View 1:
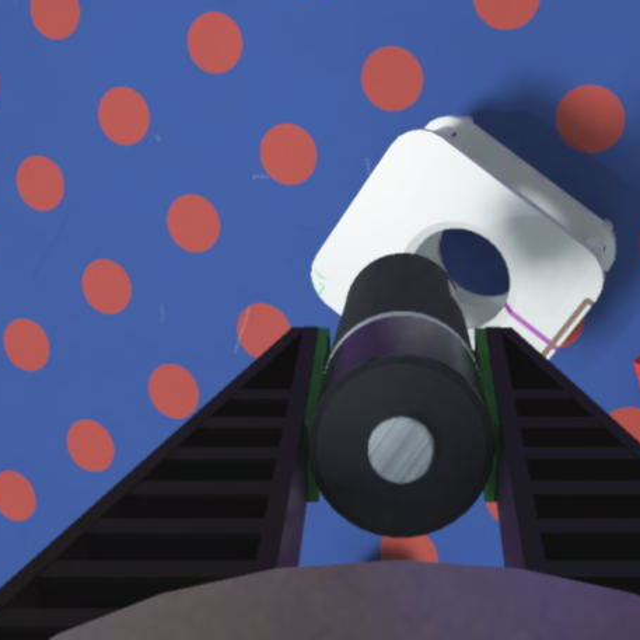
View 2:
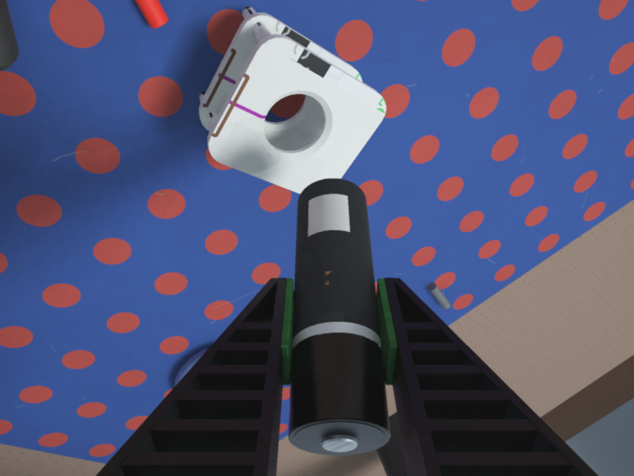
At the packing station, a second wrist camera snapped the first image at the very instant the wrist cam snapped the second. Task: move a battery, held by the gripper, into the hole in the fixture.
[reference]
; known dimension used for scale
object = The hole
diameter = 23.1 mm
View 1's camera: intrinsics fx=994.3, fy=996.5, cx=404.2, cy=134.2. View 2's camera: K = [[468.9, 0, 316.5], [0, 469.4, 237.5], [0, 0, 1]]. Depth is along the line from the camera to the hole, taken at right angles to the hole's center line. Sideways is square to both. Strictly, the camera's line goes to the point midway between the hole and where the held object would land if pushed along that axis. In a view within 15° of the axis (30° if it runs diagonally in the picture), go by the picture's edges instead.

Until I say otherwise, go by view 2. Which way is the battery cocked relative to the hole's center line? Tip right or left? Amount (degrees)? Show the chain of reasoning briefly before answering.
Tip at [332, 203]
50 mm back along its center line: [336, 351]
If it were straight, that would be at [403, 330]
The difference has a component of 69.3 px left
At about 4.31 px/mm, that's 69.3 / 4.31 = 16.1 mm
Its back end leans asin(16.1 / 50) = 19° that way, so its tip points right
=> Right, 19°

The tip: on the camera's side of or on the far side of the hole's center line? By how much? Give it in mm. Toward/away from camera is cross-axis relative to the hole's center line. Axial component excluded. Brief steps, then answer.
View 2: tip at [332, 203], hole at [296, 127]
View 1: tip at [402, 309], hole at [456, 281]
Let g be the gap along the axis, d the offset away from view 2's camera, and s the offset to the right in view 2
s ≈ -2.6 mm
In view 2 it looks 24.8 mm out along the axis: 0.53 g + 0.85 d + 0.01 s = 24.8
In view 1 it looks 10.4 mm out along the axis: 0.38 g - 0.39 d + 0.84 s = 10.4
Solving: g = 38.5 mm, d = 5.2 mm
=> Far side, 5.2 mm
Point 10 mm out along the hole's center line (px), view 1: [444, 294]
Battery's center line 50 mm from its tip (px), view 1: [401, 392]
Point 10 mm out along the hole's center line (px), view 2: [304, 140]
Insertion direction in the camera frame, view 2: [-0.31, -0.63, 0.71]
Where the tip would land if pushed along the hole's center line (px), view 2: [297, 141]
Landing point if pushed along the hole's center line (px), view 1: [457, 255]

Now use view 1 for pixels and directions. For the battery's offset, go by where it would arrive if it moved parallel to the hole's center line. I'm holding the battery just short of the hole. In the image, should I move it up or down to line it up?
down

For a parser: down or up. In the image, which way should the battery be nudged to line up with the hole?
down

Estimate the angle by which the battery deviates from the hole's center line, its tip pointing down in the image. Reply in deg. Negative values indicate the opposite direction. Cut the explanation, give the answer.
6

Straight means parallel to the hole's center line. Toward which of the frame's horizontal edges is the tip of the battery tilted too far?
Toward the bottom edge
